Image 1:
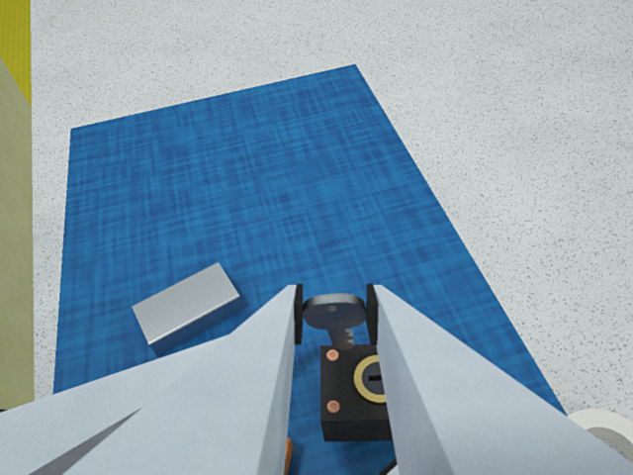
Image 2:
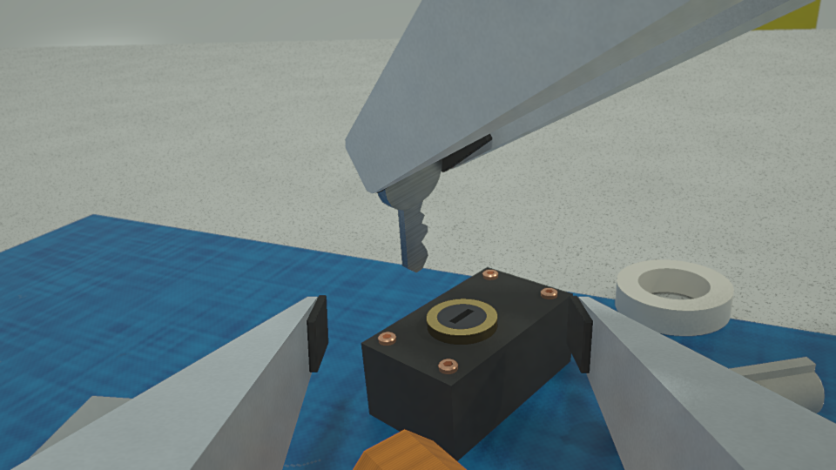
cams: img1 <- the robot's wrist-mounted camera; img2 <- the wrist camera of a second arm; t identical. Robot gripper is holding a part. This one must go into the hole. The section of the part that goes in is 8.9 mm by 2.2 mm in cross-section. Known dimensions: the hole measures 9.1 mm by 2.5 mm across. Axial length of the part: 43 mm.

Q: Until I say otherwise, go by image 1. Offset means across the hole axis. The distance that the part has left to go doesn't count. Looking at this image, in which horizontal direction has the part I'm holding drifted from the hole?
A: To the left.

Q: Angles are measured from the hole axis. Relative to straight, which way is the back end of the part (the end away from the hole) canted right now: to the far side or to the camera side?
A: Camera side

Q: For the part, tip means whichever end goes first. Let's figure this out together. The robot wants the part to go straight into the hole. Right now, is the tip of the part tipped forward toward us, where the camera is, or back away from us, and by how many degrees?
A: Back away from us, 6 degrees.

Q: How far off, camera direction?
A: 3.9 mm too far from the camera.

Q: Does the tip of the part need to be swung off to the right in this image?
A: No.

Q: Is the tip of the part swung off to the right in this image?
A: Yes.
